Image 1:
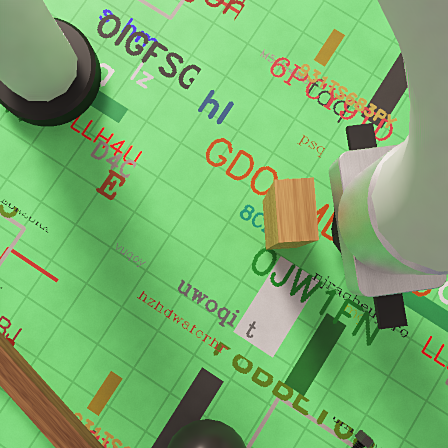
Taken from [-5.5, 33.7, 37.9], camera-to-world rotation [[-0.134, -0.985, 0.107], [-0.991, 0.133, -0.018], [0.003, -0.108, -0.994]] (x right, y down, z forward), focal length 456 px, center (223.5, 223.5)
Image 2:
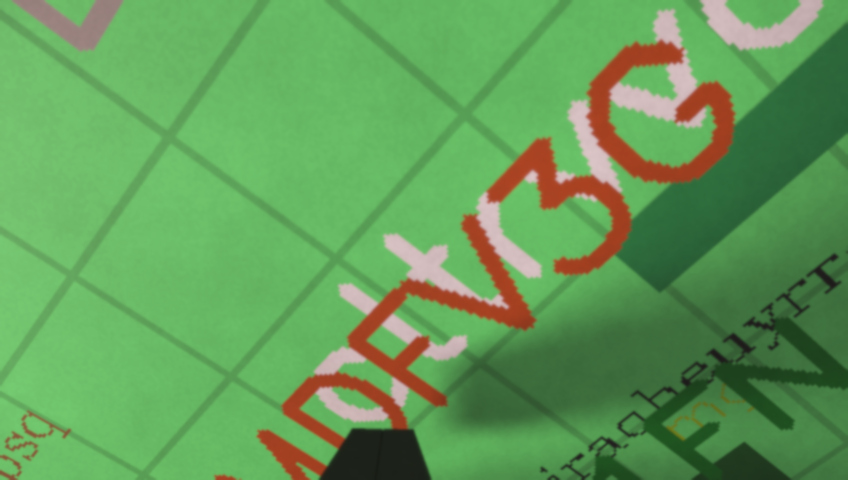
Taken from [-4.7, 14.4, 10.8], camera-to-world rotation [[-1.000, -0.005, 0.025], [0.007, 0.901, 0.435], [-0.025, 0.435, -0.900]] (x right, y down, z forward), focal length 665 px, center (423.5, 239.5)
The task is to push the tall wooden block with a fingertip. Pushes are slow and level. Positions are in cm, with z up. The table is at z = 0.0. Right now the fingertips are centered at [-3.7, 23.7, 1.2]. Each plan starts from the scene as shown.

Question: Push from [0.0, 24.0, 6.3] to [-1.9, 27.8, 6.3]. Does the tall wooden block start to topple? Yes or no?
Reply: Yes

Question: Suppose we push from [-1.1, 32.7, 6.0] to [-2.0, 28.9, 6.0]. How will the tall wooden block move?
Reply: It starts to tip over.
